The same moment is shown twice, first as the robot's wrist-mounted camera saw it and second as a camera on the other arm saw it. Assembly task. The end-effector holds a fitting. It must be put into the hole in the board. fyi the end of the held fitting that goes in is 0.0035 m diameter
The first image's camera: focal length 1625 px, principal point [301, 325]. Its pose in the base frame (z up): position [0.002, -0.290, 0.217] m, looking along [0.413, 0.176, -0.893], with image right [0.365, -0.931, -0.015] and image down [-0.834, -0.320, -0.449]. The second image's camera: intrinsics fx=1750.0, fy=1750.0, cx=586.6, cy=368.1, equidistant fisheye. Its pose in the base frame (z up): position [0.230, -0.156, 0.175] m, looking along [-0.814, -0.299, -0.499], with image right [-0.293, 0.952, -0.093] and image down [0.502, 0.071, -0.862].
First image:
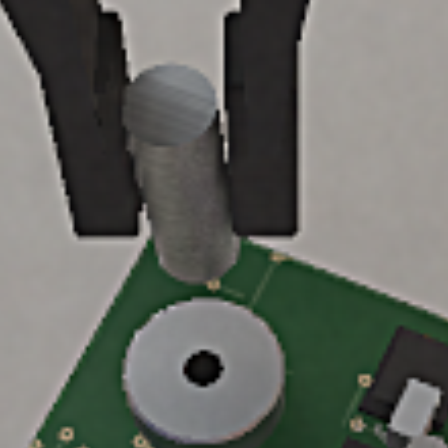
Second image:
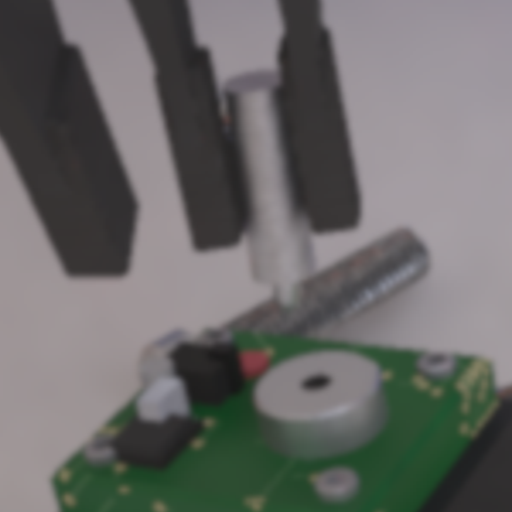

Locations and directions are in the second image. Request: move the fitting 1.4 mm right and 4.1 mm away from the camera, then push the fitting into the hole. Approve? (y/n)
Yes. It's already straight, so go ahead.
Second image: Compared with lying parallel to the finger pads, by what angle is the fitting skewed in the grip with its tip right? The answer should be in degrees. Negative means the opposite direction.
-3
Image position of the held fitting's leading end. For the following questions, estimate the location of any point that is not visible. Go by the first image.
[203, 270]
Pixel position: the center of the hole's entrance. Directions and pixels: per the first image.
[203, 368]
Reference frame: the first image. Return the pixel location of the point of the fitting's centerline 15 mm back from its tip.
[186, 192]
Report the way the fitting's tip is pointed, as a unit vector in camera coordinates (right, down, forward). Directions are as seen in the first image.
[0.04, 0.42, 0.91]
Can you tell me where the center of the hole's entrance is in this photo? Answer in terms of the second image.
[316, 382]
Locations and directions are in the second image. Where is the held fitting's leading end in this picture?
[290, 309]
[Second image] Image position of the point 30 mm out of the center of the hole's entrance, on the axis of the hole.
[275, 163]
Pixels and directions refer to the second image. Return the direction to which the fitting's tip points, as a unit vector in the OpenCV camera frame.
[0.07, 0.88, 0.47]
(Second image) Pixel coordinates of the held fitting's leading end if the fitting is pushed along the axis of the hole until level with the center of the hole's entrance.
[308, 400]
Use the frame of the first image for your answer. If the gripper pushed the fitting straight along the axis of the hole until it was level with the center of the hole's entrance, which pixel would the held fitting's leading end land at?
[212, 330]
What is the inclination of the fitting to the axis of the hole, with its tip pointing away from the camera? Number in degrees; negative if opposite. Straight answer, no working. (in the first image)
1
